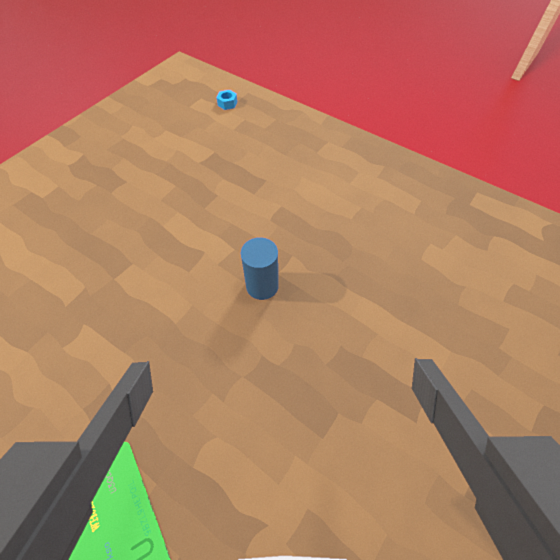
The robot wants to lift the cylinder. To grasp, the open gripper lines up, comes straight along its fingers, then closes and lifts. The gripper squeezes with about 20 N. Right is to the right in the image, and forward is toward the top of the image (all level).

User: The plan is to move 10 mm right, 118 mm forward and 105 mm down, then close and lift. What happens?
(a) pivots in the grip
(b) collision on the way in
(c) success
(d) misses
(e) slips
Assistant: c

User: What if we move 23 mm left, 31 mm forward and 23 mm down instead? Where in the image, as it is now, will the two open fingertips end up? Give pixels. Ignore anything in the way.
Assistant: [128, 324] and [336, 322]

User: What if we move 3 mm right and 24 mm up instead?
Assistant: [139, 351] and [445, 347]
